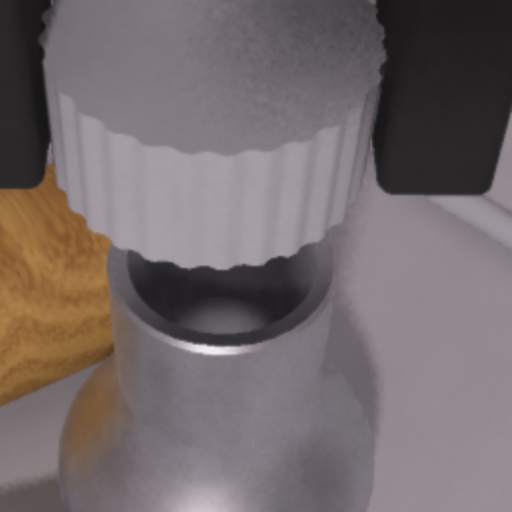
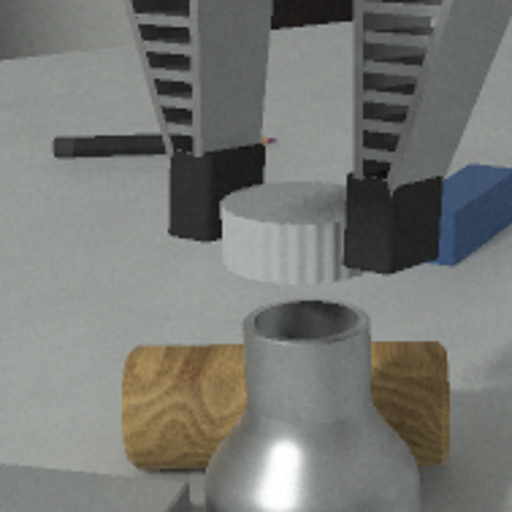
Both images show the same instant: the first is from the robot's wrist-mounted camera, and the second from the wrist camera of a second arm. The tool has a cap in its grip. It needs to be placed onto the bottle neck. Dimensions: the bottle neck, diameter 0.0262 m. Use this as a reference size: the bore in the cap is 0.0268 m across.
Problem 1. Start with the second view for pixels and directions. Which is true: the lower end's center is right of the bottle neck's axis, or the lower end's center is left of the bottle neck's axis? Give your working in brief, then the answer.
Lower end at [300, 259], bottle neck at [306, 319]
Gap along the axis ≈ 12.5 mm
Pushed straight on, it lands at [302, 316]
Its miss has a component of 3.9 px left
Scale that way ≈ 4.86 px/mm
Offset = 3.9 / 4.86 = 0.8 mm
Answer: Left
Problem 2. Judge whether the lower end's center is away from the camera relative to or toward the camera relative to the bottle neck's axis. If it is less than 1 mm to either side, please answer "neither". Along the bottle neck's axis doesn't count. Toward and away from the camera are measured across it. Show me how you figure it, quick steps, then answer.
The second view: lower end at [300, 259], bottle neck at [306, 319]
The first view: lower end at [209, 155], bottle neck at [222, 259]
Let g be the gap along the axis, d the offset away from the second view's camera, and s the offset to the right in the second view
s ≈ -0.8 mm
In the second view it looks 12.3 mm out along the axis: 0.93 g + 0.36 d = 12.3
In the first view it looks -1.7 mm across the axis (right is positive): -0.57 d + 0.82 s = -1.7
Solving: g = 12.5 mm, d = 1.8 mm
Answer: Away
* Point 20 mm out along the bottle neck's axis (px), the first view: [227, 93]
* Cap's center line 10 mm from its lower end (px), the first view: [213, 58]
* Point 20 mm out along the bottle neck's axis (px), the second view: [302, 226]
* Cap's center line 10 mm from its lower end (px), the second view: [300, 212]
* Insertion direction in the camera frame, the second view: [0.04, 0.94, 0.33]
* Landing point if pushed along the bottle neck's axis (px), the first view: [207, 252]
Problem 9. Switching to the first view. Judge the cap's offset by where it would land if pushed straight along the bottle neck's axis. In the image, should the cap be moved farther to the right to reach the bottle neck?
Yes
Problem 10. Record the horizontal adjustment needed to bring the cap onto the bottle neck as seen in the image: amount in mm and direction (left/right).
1.7 mm right
